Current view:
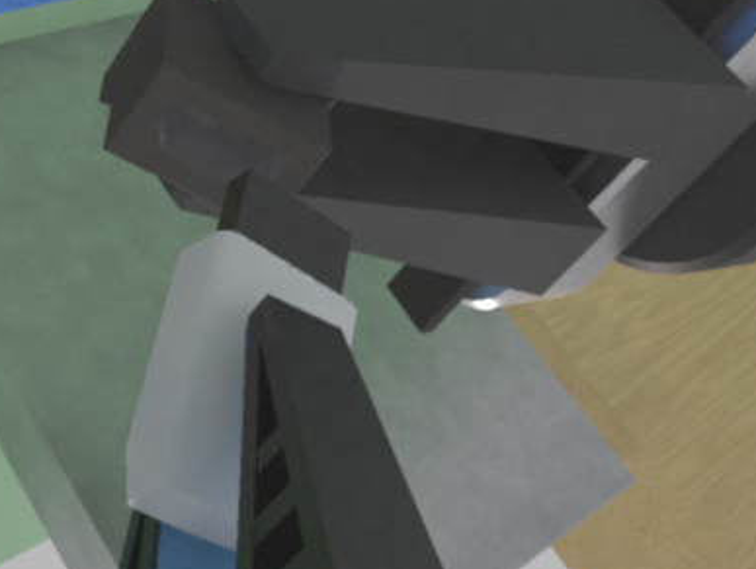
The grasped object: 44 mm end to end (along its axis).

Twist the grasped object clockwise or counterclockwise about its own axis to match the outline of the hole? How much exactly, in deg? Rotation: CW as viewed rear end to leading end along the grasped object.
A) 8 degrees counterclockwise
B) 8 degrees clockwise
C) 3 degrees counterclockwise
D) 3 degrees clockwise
A
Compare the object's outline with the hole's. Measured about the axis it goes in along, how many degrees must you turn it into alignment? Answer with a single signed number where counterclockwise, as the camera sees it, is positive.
+8 degrees
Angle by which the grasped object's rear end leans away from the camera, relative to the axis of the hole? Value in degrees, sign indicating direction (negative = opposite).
18
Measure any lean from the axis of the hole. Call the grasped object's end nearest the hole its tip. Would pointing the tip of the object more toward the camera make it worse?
Yes
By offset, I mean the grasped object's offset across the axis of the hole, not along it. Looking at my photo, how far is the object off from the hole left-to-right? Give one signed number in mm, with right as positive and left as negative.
+9.2 mm
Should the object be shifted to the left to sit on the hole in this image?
Yes
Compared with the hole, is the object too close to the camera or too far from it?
Too far
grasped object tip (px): [284, 210]
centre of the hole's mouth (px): [217, 151]
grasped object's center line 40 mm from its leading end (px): [222, 496]
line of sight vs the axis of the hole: 34 degrees
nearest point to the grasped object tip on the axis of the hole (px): [215, 201]
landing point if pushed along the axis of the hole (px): [282, 160]
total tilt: 21 degrees
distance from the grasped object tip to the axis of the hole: 9.3 mm
